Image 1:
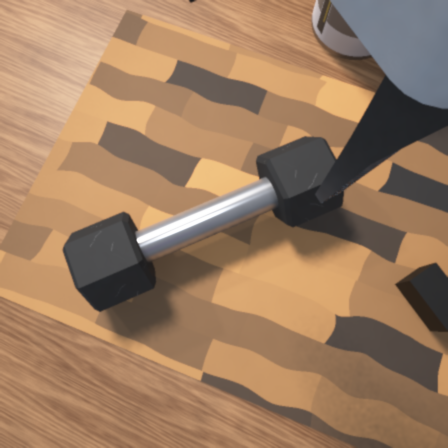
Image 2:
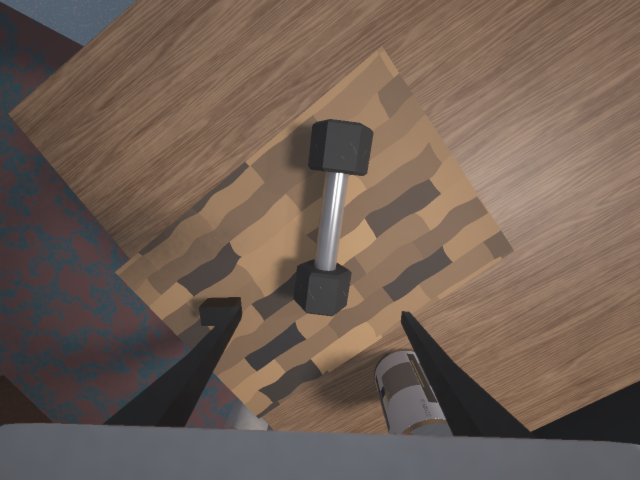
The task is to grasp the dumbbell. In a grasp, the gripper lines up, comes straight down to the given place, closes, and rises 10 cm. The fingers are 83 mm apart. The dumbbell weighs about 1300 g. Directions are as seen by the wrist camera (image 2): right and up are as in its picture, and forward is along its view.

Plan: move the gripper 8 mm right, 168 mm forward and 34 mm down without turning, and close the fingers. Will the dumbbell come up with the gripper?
No

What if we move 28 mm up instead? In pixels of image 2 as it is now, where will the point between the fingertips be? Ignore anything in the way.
(321, 260)

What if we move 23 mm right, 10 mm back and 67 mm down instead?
(369, 459)
